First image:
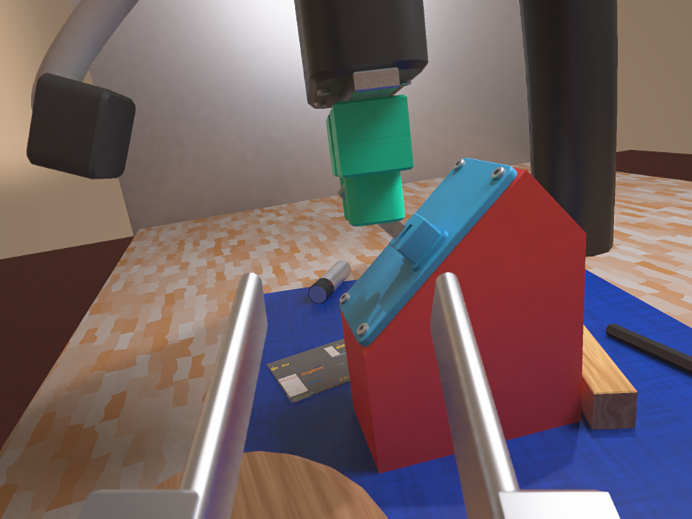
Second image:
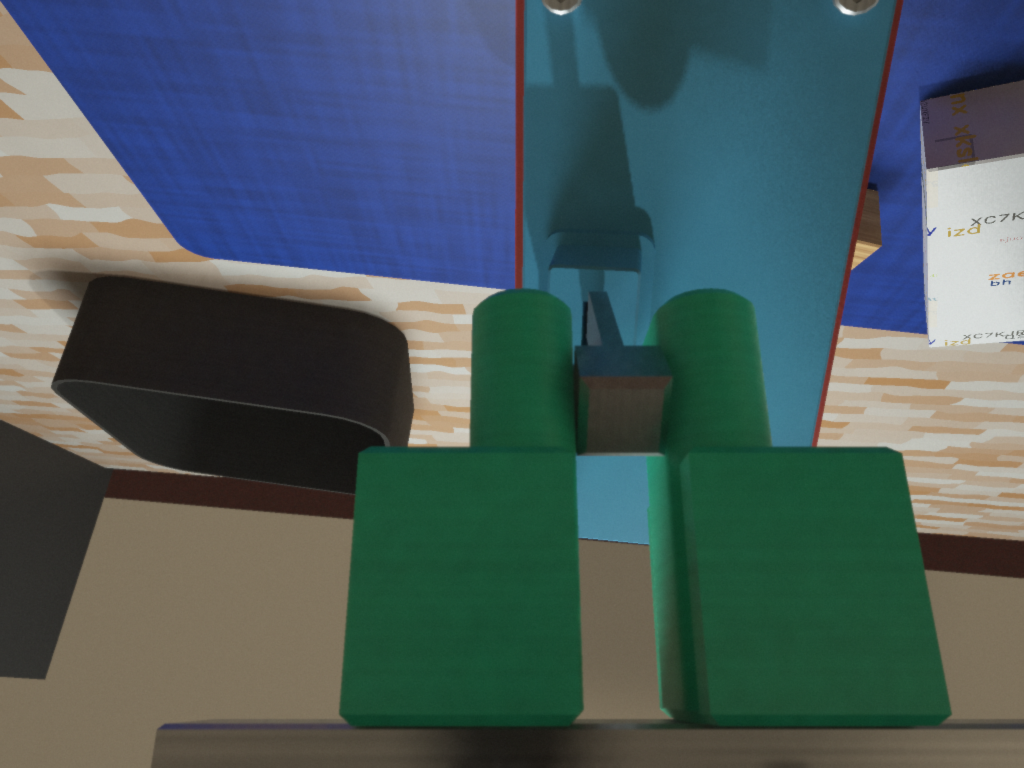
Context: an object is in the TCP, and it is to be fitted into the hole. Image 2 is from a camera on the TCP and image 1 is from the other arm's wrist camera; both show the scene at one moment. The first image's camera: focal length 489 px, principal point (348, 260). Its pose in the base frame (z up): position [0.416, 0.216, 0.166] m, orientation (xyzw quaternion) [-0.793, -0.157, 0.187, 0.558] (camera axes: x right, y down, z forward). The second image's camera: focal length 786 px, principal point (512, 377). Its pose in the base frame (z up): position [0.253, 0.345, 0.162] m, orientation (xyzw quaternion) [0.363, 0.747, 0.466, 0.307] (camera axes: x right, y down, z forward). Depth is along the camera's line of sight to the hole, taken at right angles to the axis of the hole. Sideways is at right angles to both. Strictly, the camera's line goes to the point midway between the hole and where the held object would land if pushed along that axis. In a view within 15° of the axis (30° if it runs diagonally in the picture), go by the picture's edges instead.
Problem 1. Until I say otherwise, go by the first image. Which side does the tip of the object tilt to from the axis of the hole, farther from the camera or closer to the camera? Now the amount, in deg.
9 degrees closer
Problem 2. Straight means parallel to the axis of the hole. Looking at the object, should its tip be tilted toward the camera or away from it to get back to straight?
away
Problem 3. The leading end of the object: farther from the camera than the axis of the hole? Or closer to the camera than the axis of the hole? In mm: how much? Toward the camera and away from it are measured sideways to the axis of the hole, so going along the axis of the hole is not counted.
0.6 mm farther
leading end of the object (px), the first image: (400, 232)
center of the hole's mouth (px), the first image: (405, 231)
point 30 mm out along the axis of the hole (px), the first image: (355, 187)
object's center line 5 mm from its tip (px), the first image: (391, 225)
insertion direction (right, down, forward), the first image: [0.73, 0.59, 0.34]
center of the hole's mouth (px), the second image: (591, 325)
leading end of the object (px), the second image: (596, 314)
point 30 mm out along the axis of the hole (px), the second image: (572, 421)
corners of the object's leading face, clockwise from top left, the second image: (588, 291), (606, 291), (604, 337), (586, 337)
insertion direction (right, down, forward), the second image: [0.16, -0.43, 0.89]
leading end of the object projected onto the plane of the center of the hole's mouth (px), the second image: (597, 311)
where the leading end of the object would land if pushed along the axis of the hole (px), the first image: (402, 234)
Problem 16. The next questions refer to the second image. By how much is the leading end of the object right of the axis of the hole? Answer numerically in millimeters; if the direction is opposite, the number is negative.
0.4
